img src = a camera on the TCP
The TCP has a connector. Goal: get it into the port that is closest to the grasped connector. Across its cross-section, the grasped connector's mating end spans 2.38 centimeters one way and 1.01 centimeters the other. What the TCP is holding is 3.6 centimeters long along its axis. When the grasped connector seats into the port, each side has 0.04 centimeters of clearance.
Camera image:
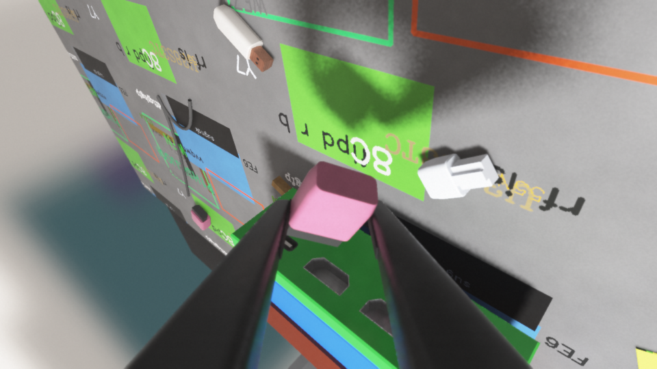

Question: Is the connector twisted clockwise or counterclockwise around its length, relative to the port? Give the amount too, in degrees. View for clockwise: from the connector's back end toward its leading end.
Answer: Counterclockwise, 42 degrees
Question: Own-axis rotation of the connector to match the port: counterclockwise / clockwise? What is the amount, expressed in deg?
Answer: Clockwise, 42 degrees
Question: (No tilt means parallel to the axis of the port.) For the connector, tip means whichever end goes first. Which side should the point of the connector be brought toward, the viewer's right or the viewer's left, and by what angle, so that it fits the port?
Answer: The viewer's right, 26°
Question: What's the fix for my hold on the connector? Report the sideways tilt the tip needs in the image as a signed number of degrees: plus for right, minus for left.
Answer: 26°
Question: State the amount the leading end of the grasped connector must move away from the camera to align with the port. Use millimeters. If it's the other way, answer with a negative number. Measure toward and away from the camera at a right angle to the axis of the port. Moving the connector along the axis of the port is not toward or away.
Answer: 4.6
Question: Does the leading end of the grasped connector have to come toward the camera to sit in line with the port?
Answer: No
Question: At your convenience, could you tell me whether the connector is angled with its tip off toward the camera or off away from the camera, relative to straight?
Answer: Away
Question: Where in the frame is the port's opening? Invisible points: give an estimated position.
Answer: [328, 273]
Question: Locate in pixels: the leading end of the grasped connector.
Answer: [311, 231]
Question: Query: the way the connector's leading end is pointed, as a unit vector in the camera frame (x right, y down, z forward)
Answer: [-0.40, 0.58, 0.72]
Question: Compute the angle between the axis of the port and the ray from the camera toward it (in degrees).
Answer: 33 degrees
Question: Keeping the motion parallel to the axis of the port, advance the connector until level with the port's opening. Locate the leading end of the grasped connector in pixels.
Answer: [319, 282]
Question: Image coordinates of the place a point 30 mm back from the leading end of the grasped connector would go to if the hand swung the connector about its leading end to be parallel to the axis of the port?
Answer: [304, 179]
